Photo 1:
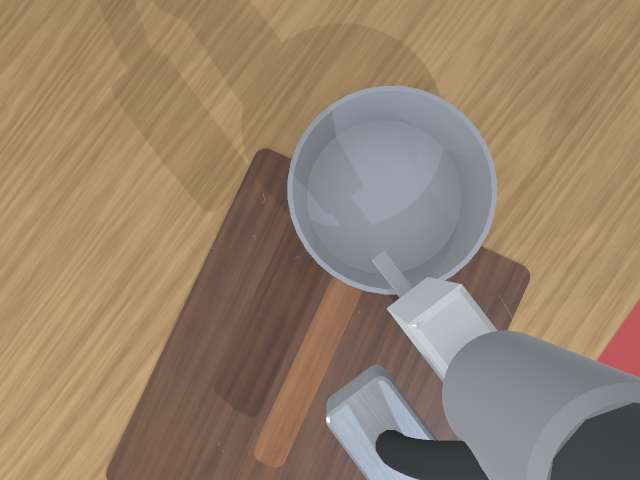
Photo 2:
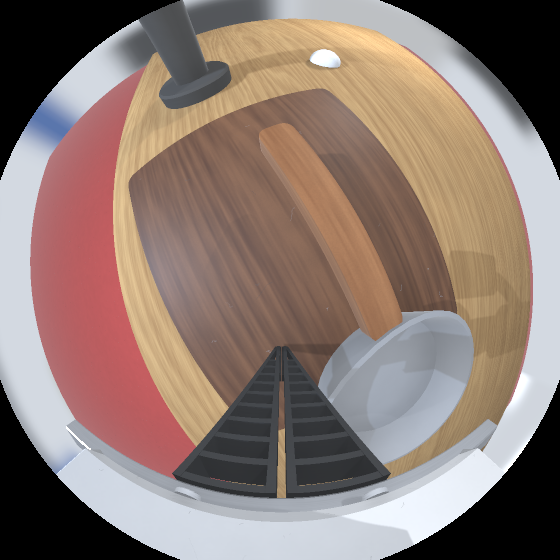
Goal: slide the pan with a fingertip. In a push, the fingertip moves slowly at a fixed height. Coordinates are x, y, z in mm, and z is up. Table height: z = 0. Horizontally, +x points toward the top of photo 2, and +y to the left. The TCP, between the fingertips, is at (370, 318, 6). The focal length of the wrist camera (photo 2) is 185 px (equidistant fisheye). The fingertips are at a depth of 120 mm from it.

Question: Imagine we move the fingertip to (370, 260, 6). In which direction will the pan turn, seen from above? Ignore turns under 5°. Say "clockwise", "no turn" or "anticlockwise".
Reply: clockwise
